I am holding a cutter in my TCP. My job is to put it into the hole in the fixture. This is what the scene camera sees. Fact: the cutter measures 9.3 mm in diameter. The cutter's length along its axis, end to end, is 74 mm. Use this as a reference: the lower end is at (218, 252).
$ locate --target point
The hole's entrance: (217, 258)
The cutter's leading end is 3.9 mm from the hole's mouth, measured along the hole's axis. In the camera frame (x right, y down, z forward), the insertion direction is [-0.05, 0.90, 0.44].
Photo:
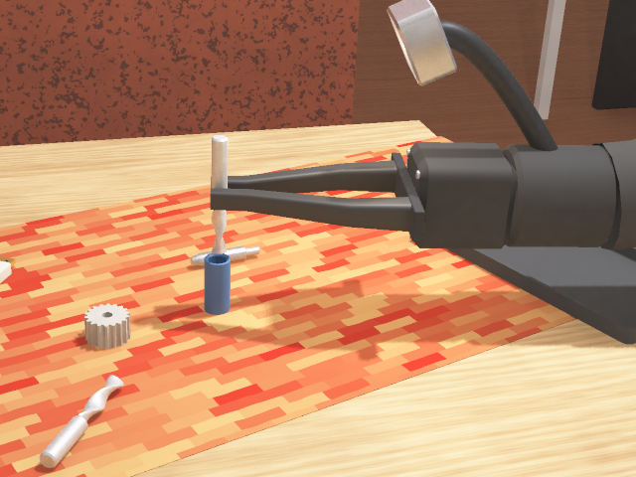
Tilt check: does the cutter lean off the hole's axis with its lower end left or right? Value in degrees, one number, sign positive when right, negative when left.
0

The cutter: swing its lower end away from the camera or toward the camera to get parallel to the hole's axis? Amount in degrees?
0 deg

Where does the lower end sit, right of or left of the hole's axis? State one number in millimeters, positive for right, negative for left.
0.8

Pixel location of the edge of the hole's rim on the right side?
(226, 258)

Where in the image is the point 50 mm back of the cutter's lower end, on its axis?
(219, 175)

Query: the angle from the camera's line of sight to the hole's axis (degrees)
63 deg

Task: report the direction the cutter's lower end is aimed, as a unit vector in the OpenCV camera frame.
[-0.05, 0.90, 0.44]

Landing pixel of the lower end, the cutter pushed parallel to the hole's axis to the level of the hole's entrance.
(218, 258)
